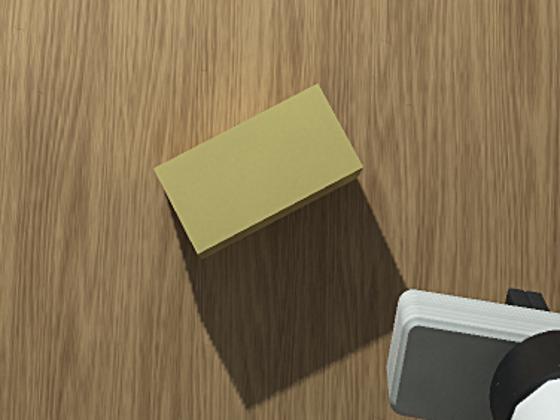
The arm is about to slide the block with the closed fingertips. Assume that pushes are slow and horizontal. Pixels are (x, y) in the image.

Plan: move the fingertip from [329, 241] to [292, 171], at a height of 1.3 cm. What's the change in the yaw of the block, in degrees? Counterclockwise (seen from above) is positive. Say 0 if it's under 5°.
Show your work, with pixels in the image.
In the image, it goes mostly up.
The center of mass is at [258, 173].
The push's line passes right of the center of mass.
Pushing up, right of the center of mass, turns it counterclockwise.
Answer: 23
